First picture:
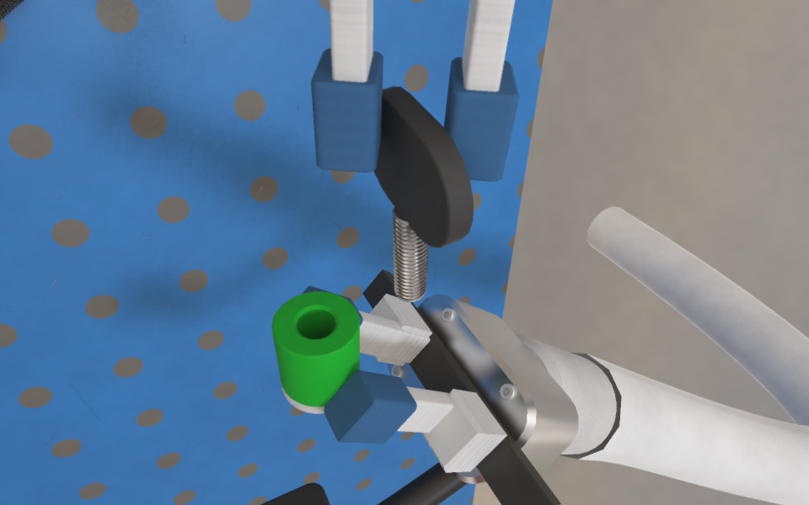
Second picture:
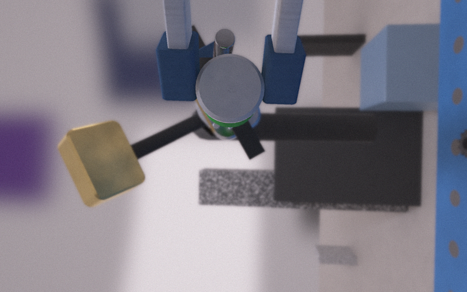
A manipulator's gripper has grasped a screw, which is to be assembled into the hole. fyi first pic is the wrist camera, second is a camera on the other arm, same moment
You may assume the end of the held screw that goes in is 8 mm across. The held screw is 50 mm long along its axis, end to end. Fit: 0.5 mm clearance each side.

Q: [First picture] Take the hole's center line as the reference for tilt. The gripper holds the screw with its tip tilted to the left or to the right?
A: The tip is tilted to the right.
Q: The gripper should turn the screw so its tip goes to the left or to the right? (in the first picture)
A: So the tip goes to the left.
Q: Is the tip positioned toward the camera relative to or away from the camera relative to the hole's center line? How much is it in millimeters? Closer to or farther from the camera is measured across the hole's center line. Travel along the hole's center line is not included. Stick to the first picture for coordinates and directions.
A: away, 7.9 mm
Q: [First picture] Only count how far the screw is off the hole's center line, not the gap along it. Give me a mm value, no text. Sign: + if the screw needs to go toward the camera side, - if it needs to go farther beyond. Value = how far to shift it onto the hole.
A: 7.9
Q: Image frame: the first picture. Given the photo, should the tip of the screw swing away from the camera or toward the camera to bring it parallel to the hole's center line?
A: toward
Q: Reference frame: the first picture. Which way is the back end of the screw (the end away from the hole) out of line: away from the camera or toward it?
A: Toward it
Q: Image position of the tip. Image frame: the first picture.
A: [410, 289]
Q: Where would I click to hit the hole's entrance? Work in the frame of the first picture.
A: [316, 321]
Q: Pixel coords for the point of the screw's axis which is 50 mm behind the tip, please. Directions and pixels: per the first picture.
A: [413, 114]
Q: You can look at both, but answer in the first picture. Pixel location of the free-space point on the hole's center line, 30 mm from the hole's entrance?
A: [307, 221]
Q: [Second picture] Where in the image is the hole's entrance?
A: [229, 99]
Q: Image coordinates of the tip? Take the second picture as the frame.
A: [225, 37]
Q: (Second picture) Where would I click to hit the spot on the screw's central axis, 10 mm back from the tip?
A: [223, 48]
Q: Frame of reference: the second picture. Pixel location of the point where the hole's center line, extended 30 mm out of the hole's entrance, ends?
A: [229, 109]
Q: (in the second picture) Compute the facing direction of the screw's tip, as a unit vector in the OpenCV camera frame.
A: [0.09, -0.10, -0.99]
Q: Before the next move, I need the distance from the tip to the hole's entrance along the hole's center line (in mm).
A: 2.3 mm
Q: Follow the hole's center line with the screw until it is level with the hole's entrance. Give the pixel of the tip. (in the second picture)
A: [225, 35]
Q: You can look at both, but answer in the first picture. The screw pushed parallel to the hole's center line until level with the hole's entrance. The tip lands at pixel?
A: [409, 296]
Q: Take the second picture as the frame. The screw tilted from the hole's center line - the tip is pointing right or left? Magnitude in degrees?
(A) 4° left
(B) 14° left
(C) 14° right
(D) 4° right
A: D
